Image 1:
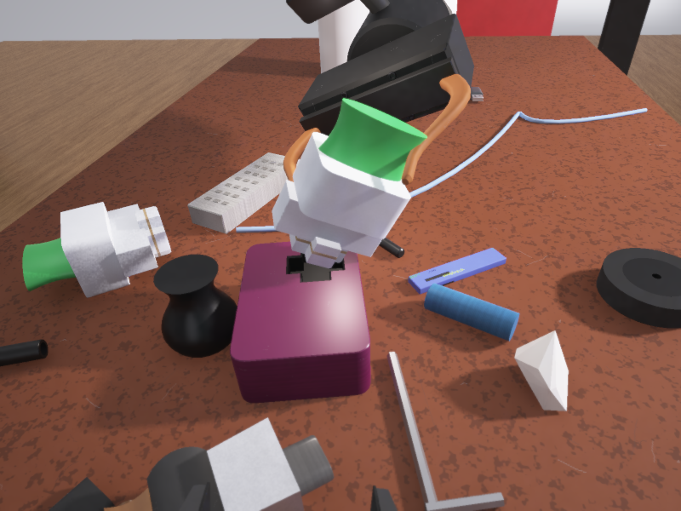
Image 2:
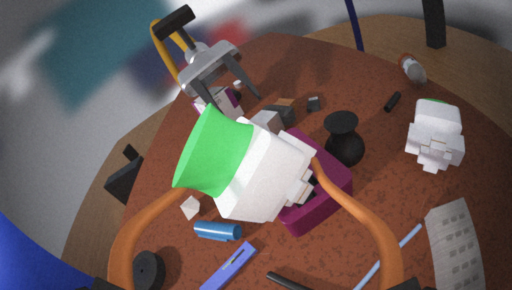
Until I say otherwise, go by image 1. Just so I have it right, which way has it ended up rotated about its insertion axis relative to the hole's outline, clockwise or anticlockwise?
Anticlockwise
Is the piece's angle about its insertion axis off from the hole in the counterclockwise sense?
Yes.
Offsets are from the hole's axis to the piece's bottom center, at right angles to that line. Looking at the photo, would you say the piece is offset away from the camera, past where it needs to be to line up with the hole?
Yes
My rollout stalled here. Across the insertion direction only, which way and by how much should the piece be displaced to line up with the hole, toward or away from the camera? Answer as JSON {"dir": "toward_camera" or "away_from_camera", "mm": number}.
{"dir": "toward_camera", "mm": 3}
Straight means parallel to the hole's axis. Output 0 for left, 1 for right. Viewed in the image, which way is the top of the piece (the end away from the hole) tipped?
1
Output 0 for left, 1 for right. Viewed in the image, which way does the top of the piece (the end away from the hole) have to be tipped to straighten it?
0
